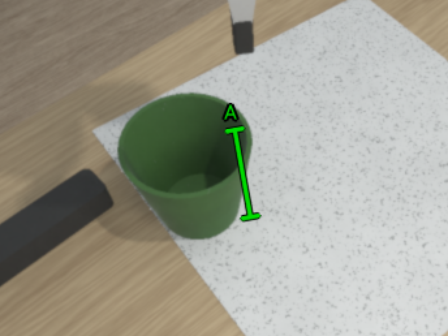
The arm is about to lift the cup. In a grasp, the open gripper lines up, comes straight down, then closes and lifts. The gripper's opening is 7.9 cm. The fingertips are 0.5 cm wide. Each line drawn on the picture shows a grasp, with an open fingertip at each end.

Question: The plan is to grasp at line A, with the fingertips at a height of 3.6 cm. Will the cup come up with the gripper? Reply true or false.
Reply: false
